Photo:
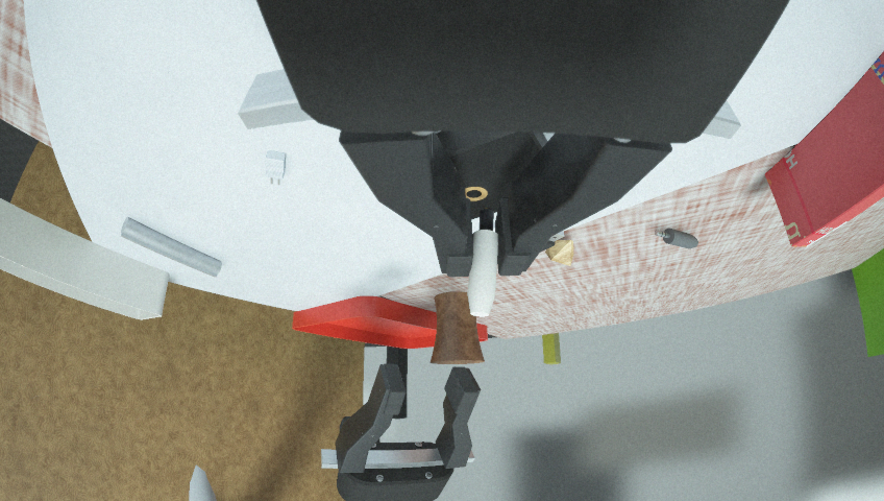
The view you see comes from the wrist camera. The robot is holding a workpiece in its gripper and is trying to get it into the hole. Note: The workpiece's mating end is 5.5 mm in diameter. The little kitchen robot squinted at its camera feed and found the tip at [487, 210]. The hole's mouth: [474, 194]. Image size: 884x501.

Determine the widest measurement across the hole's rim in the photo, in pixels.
15
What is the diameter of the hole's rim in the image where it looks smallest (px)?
8
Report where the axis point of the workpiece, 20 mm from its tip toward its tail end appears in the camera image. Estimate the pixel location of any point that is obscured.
[484, 257]
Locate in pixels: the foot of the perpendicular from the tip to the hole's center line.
[475, 210]
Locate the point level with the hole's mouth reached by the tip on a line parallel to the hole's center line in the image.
[485, 194]
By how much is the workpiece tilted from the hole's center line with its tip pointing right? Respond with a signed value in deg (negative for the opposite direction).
+6.7
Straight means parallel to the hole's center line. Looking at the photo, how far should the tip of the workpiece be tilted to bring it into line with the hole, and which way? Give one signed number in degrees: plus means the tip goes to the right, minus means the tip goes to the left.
-6.7°
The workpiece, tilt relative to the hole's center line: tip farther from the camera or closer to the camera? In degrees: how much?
2.1° farther
